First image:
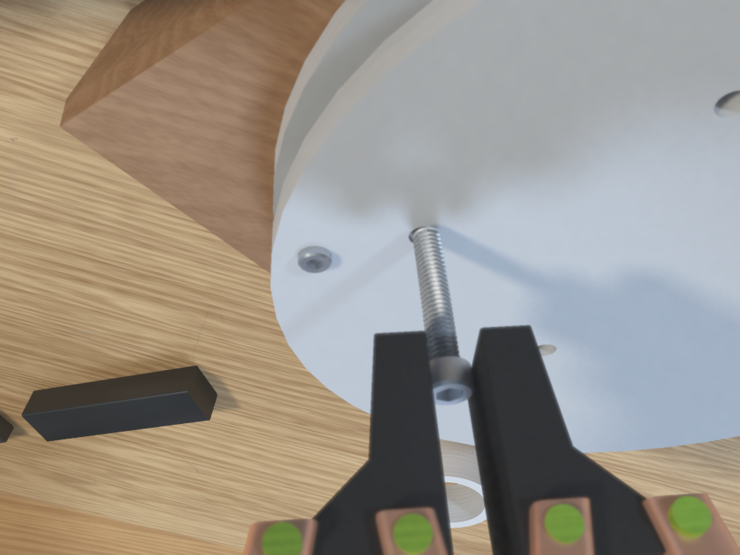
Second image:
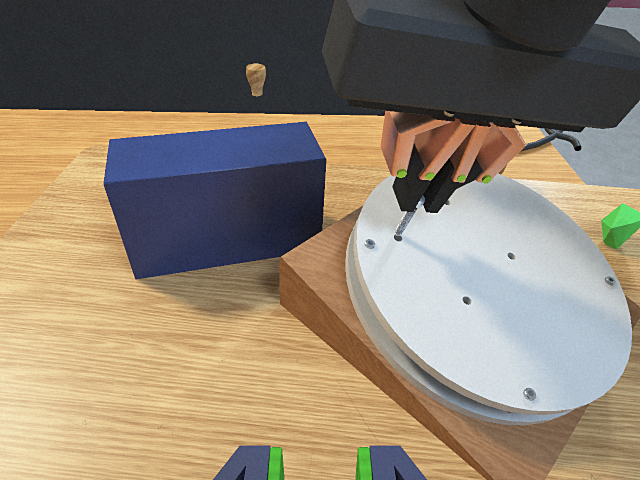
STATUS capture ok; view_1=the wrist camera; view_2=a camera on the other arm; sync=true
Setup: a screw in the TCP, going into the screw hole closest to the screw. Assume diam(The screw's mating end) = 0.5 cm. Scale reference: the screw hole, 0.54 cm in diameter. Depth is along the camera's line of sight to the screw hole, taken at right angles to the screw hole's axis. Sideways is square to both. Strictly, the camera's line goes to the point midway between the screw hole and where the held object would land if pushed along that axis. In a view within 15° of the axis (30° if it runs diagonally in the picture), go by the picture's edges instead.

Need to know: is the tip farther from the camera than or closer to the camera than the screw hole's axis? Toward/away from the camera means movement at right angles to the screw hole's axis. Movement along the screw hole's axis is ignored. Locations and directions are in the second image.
farther
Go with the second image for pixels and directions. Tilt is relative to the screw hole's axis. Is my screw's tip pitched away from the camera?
No.
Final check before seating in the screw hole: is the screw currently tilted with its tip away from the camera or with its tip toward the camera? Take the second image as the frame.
It is tilted with its tip 2.5° toward the camera.
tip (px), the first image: (426, 235)
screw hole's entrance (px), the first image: (423, 236)
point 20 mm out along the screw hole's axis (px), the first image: (433, 334)
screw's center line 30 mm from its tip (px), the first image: (448, 389)
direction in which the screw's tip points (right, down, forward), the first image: [-0.07, -0.80, 0.59]
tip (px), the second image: (398, 233)
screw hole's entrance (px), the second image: (398, 237)
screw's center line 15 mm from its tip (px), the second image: (407, 216)
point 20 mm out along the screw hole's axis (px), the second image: (410, 216)
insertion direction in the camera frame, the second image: [-0.22, 0.60, 0.77]
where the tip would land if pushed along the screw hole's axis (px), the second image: (397, 234)
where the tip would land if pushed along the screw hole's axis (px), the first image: (425, 227)
